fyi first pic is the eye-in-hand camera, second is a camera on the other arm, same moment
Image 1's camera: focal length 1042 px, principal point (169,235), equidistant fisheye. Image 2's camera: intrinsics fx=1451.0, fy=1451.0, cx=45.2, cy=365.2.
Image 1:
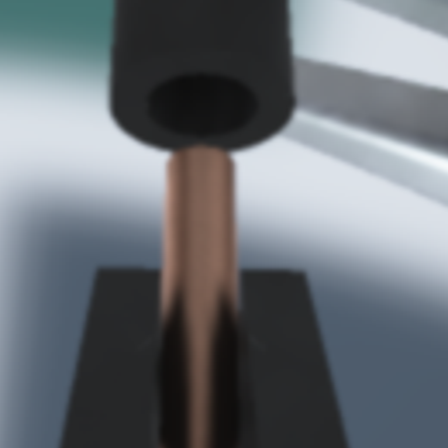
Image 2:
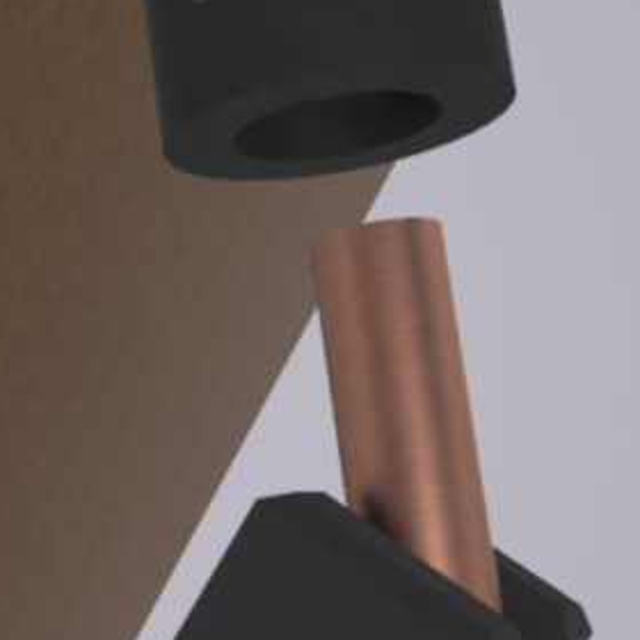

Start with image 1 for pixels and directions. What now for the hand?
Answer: It's lined up and straight, so slide it straight in.
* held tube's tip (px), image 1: (200,166)
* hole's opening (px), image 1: (201,106)
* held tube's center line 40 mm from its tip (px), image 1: (199,421)
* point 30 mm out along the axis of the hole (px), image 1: (201,283)
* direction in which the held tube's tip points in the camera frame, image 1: [0.02, -0.89, 0.46]
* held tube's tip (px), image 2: (374,235)
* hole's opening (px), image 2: (336,128)
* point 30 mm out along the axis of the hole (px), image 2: (389,485)
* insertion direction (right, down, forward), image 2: [-0.11, -0.98, 0.16]
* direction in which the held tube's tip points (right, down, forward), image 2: [-0.11, -0.98, 0.15]
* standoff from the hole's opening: 10 mm
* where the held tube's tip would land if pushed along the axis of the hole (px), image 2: (357,122)
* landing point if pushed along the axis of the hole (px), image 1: (200,113)
